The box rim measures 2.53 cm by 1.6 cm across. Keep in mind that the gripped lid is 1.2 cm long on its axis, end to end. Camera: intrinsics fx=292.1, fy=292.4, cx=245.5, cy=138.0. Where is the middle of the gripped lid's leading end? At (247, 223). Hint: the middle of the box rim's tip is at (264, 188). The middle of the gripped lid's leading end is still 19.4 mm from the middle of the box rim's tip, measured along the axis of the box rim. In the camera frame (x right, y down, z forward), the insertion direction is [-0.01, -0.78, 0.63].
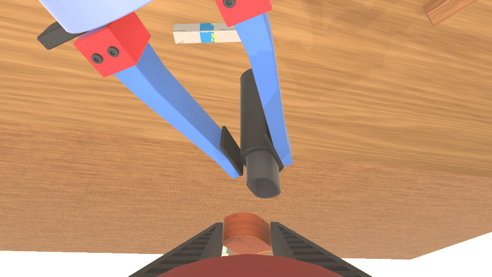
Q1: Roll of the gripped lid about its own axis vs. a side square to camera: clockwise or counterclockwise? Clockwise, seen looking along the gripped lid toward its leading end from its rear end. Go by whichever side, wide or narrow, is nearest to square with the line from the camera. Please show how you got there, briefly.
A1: Across its leading end, its midline runs from (231, 227) to (263, 219)
Square to the camera, that would run from (228, 223) to (266, 223)
So it's rolled about 30° counterclockwise
Answer: counterclockwise
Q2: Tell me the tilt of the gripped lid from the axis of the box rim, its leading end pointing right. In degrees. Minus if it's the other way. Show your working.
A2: Leading end at (247, 223)
10 mm back along its center line: (247, 242)
If it were straight, that would be at (247, 242)
The difference has a component of 0.0 px right
At about 1.93 px/mm, that's 0.0 / 1.93 = 0.0 mm
Its rear end leans asin(0.0 / 10) = 0° that way
Answer: 0
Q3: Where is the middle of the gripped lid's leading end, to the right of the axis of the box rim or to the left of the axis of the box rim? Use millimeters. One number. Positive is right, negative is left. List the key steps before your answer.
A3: Leading end at (247, 223), box rim at (264, 188)
Gap along the axis ≈ 19.4 mm
Pushed straight on, it lands at (246, 191)
Its miss has a component of 17.3 px left
Scale that way ≈ 1.74 px/mm
Offset = 17.3 / 1.74 = 9.9 mm
Answer: -9.9
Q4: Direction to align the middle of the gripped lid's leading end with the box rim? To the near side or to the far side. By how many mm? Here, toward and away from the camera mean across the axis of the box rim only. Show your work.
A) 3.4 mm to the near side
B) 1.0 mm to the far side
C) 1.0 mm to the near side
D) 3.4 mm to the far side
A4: Leading end at (247, 223), box rim at (264, 188)
Gap along the axis ≈ 19.4 mm
Pushed straight on, it lands at (246, 191)
Its miss has a component of 2.9 px to the far side
Scale that way ≈ 0.86 px/mm
Offset = 2.9 / 0.86 = 3.4 mm
Answer: A
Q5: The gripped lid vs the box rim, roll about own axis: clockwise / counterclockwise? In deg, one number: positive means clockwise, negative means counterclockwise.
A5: -7
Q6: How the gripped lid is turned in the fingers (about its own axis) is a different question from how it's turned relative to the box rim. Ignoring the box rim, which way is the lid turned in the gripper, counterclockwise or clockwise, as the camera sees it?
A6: It's turned counterclockwise in the gripper.
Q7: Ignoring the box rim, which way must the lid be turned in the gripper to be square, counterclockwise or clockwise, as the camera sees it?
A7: It must be turned clockwise in the gripper.
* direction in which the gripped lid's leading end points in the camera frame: [-0.01, -0.78, 0.63]
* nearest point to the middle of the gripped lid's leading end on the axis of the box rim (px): (265, 220)
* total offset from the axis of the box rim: 10.5 mm
